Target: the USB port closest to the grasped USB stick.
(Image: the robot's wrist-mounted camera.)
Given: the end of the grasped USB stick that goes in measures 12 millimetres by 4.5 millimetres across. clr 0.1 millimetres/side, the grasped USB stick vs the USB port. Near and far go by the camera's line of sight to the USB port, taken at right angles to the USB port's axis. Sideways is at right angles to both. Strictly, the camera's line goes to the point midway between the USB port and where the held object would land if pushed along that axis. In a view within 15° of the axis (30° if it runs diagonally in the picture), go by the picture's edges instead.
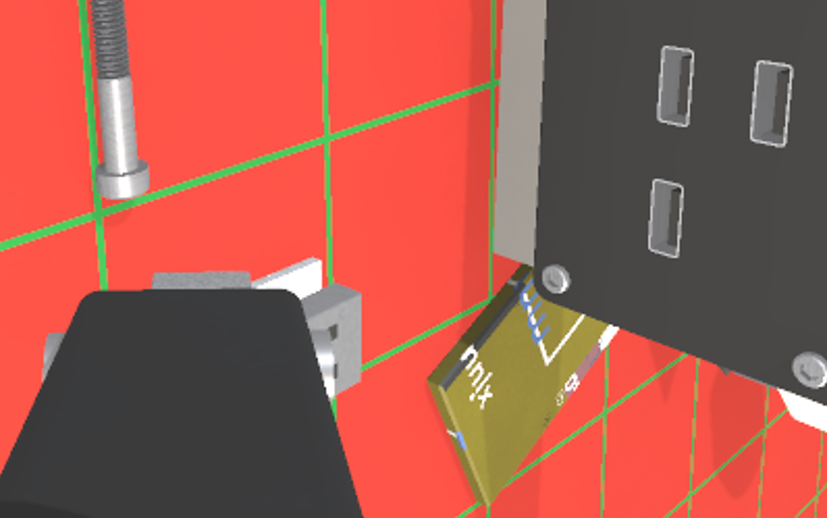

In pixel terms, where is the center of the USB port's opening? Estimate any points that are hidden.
(665, 218)
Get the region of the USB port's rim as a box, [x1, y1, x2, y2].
[650, 180, 681, 256]
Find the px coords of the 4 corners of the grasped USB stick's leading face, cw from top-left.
(335, 281), (363, 292), (362, 381), (334, 368)
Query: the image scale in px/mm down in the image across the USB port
6.3
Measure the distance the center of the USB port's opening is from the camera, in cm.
19.6 cm
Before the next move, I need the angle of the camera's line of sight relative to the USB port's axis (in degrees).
33°
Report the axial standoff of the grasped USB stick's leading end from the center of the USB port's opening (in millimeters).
74.0 mm
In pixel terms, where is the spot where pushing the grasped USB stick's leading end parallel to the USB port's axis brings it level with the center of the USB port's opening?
(651, 200)
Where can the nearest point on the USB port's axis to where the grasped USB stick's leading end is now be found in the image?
(363, 357)
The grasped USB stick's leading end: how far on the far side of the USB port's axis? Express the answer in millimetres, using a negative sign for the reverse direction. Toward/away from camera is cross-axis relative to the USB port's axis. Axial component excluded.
0.6
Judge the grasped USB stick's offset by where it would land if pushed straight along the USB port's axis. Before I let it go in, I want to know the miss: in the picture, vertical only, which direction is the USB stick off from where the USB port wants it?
Up
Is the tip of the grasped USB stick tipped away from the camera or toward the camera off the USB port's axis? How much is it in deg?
away, 3°
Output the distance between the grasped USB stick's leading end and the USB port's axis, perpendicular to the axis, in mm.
3.6 mm
